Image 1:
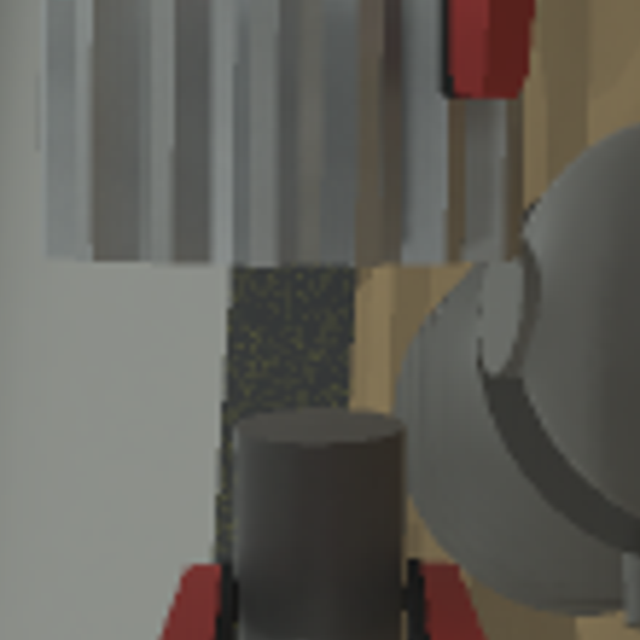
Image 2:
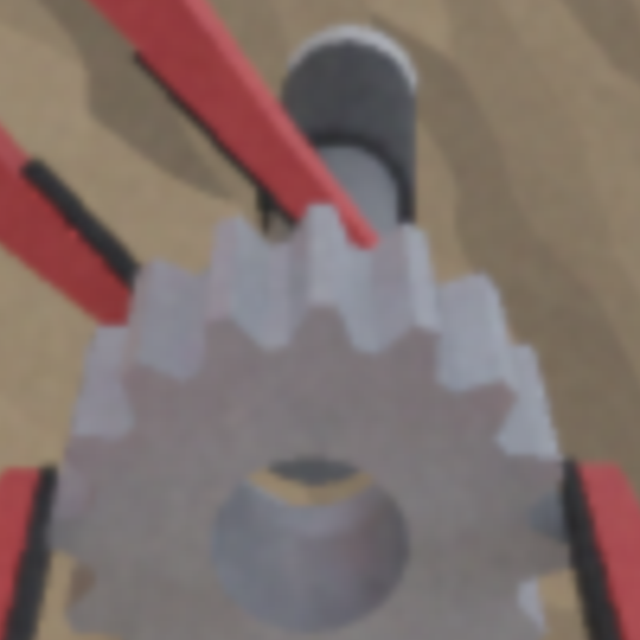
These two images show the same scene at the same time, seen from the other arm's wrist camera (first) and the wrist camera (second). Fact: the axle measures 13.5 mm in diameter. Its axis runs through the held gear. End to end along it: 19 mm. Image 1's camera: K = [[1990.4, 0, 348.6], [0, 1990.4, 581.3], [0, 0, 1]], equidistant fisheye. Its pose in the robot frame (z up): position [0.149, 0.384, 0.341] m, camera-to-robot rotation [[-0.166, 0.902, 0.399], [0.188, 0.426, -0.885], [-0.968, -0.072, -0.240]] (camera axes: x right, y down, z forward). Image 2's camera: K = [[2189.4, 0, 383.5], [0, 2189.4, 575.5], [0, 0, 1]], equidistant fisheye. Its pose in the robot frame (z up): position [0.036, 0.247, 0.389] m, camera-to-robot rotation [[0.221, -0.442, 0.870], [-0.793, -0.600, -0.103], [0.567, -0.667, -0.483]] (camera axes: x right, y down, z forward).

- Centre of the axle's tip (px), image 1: [319, 425]
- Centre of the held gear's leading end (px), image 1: [279, 254]
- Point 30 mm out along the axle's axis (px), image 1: [315, 40]
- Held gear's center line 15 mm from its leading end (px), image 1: [280, 56]
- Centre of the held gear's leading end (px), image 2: [308, 427]
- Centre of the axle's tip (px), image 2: [314, 411]
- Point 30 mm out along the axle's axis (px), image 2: [298, 563]
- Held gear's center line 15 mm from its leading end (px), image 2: [309, 518]
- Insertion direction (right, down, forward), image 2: [0.01, -0.43, 0.90]
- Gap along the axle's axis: 13.9 mm
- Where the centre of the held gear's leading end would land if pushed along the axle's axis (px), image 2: [315, 366]
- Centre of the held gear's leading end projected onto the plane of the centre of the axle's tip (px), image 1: [282, 433]

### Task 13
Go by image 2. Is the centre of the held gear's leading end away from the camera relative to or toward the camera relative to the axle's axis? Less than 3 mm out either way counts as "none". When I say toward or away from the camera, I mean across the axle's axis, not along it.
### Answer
Toward

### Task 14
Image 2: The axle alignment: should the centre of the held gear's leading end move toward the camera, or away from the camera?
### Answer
Away

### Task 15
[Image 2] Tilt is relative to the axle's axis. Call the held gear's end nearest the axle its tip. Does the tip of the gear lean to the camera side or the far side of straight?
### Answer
It leans to the camera side, by 4°.

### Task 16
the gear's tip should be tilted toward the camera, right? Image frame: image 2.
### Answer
no

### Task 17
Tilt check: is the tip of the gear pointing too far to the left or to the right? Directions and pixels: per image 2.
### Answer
left

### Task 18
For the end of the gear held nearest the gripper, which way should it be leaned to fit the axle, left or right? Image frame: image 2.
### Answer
left
